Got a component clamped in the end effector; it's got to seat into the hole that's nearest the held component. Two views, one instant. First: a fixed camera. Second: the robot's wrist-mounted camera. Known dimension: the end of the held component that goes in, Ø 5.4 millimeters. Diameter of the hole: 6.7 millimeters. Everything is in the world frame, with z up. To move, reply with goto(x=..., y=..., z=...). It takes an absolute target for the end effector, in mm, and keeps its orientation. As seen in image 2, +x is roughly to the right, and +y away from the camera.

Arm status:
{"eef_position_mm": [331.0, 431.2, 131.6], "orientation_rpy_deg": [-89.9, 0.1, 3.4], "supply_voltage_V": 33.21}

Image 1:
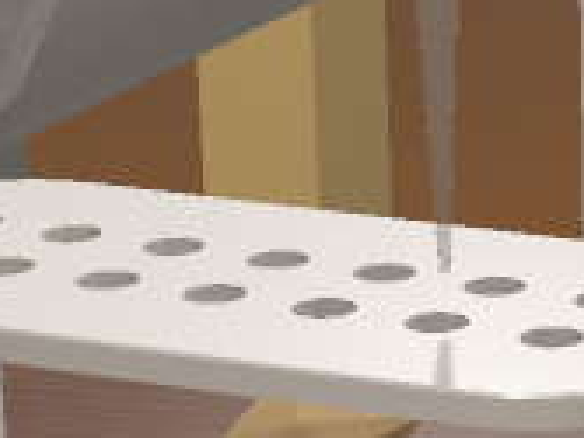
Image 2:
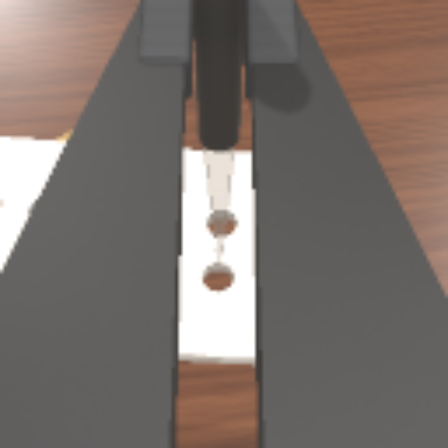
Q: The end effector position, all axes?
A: [331.0, 431.2, 131.6]
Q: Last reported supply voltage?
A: 33.21 V
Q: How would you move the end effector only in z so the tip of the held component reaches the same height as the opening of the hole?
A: goto(x=331.0, y=431.2, z=126.6)
